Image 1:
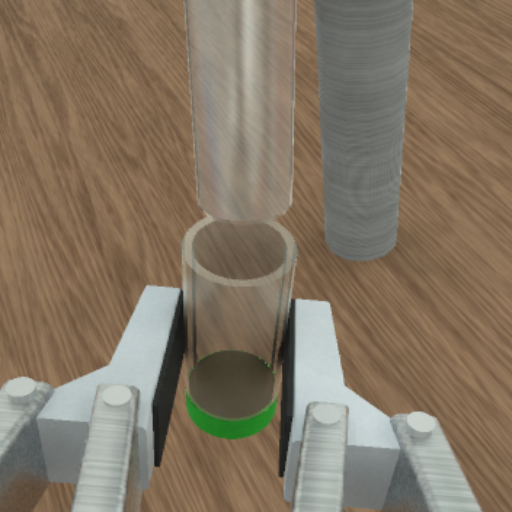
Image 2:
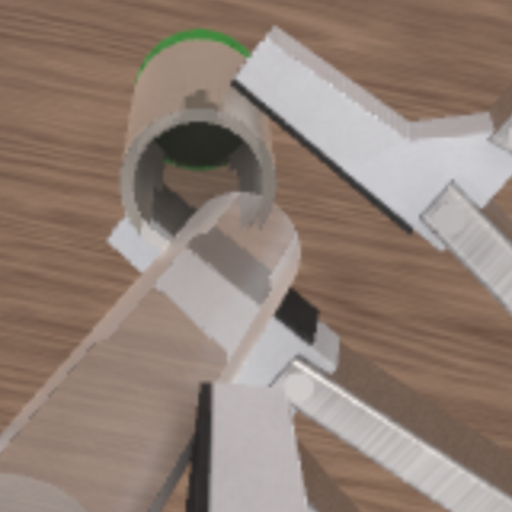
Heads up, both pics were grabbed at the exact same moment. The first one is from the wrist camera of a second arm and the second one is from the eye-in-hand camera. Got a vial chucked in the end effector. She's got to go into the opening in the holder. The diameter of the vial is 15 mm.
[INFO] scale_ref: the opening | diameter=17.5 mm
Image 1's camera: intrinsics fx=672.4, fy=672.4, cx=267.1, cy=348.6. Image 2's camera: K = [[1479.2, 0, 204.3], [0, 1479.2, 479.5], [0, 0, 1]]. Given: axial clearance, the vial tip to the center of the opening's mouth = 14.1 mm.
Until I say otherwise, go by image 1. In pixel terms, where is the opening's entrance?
[239, 247]
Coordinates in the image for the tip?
[245, 206]
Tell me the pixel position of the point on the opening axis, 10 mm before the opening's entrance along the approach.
[242, 201]
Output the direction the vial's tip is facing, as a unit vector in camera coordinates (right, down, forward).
[0.00, 0.81, 0.58]
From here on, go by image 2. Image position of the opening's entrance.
[197, 185]
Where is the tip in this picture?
[243, 248]
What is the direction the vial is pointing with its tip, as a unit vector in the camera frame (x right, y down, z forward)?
[0.22, -0.42, 0.88]
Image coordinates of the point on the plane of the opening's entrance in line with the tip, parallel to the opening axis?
[241, 211]
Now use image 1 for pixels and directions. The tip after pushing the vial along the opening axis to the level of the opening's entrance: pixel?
[241, 272]
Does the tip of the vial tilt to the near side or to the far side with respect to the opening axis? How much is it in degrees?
near side, 13°
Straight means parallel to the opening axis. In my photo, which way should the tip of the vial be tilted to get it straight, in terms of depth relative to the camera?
Away from the camera
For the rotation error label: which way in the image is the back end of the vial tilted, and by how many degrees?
Left, 4°
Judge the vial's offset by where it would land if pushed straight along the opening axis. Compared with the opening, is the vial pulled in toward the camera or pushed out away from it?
Pulled in
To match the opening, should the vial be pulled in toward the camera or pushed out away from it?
Pushed out
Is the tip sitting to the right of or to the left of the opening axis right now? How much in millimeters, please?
right, 0.5 mm
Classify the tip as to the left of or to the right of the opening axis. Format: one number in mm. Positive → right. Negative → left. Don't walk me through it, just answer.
+0.5
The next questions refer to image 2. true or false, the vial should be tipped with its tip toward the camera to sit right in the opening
true
